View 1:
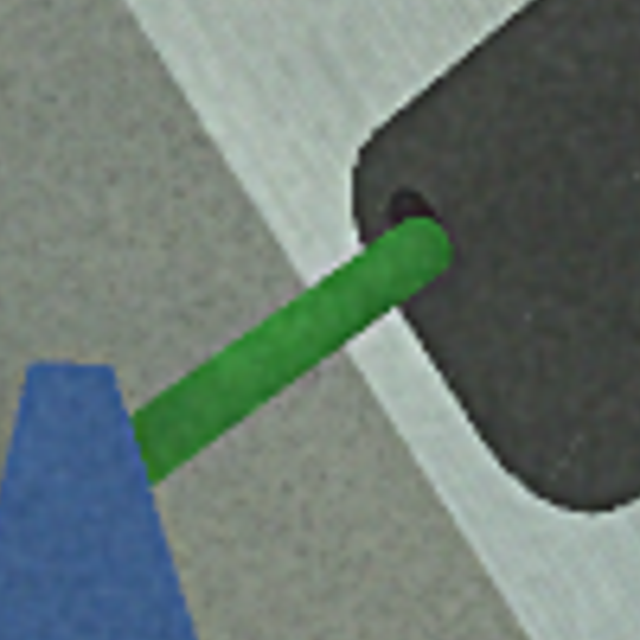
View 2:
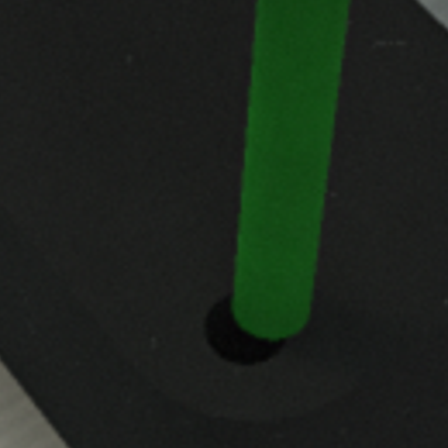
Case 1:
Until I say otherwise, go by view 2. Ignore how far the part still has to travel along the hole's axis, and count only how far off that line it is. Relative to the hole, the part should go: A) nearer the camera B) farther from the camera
A

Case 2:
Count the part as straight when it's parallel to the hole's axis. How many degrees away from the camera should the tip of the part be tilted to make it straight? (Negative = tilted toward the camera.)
6°

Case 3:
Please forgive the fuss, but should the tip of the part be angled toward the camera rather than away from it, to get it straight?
No

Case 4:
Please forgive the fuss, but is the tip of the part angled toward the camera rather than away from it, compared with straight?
Yes

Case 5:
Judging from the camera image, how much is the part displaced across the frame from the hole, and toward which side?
1.7 mm toward the right

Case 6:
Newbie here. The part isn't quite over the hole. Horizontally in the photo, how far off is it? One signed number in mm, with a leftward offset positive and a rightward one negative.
-1.7 mm

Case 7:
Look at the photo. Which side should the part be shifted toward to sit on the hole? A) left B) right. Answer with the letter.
A
